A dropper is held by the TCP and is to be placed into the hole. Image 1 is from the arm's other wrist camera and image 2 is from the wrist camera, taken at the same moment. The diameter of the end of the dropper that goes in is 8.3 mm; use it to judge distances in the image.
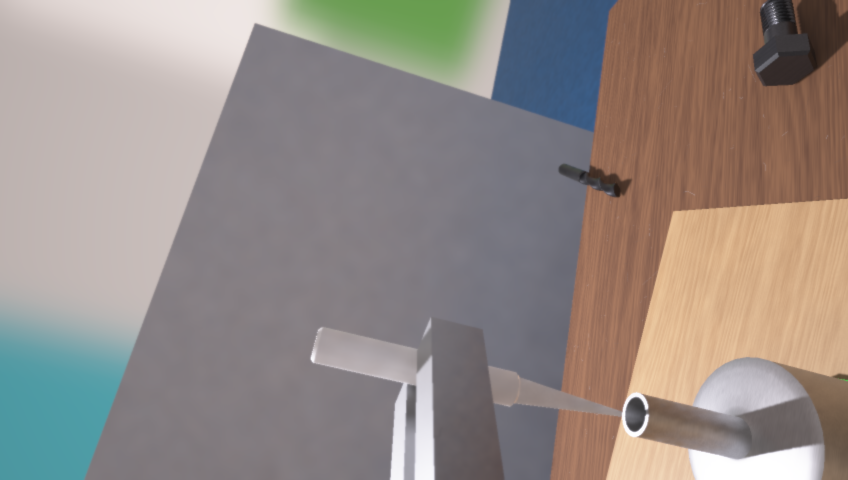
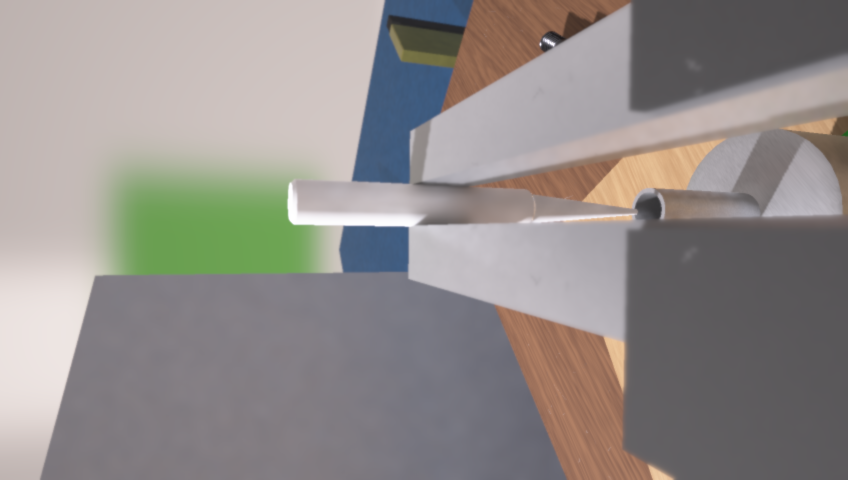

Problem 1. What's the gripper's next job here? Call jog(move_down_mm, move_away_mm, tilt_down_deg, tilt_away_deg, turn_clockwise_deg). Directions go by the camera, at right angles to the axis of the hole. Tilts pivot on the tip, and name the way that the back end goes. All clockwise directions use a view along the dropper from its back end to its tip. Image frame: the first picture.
jog(-0.9, 0.2, 0, 0, 0)
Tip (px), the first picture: (620, 413)
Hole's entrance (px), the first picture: (635, 414)
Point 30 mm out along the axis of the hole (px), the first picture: (552, 395)
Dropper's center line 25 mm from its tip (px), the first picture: (551, 398)
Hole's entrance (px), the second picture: (647, 210)
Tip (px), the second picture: (635, 211)
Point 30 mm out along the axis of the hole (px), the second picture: (564, 207)
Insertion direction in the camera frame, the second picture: [0.94, 0.01, 0.33]
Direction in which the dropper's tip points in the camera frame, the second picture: [0.94, 0.01, 0.33]
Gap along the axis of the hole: 0.52 cm
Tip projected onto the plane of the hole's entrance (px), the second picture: (649, 212)
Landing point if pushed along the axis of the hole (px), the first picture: (634, 417)
